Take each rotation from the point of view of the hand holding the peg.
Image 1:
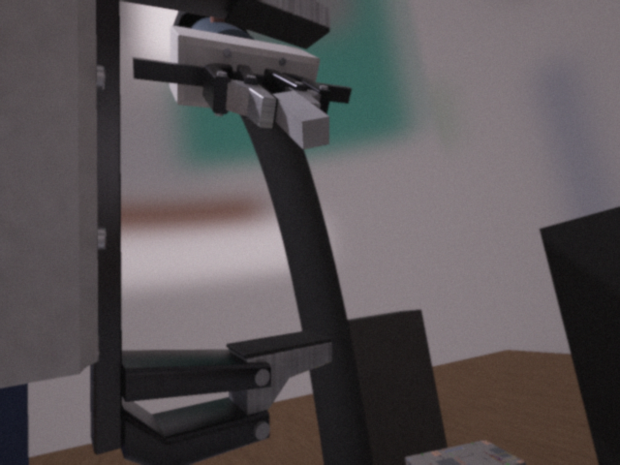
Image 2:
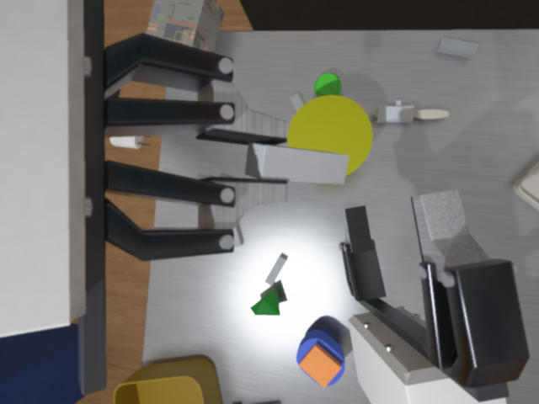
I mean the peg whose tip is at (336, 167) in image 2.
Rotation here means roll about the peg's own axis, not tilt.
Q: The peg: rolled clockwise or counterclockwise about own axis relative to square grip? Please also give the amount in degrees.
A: clockwise, 14°

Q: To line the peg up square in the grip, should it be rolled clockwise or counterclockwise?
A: counterclockwise
